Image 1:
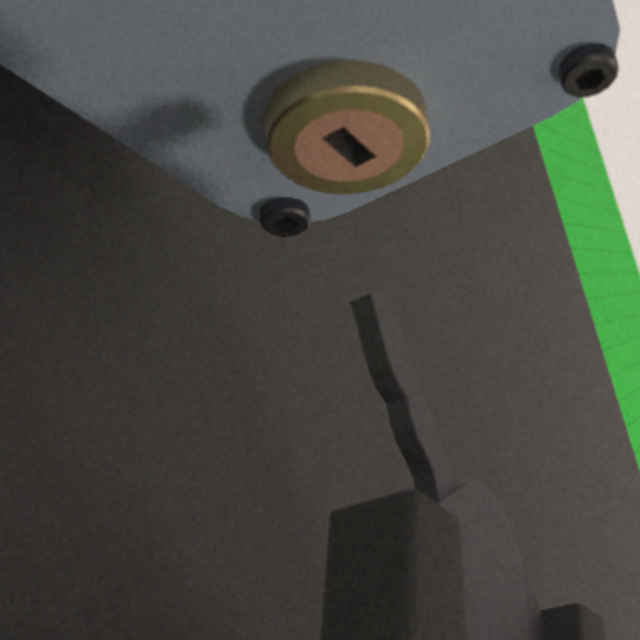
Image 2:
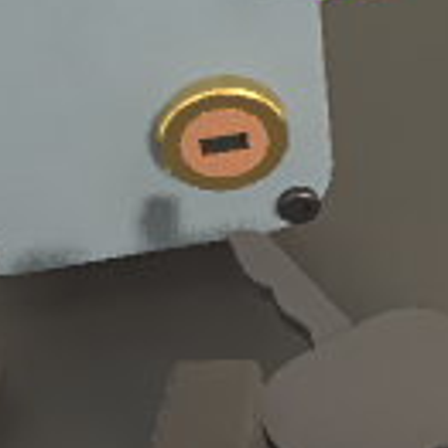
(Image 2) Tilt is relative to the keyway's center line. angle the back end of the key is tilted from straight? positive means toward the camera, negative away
+2°
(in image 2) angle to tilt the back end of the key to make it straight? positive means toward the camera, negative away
-2°
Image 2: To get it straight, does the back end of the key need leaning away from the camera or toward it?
Away from the camera
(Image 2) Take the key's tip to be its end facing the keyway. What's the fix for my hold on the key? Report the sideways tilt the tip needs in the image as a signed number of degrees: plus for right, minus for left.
26°
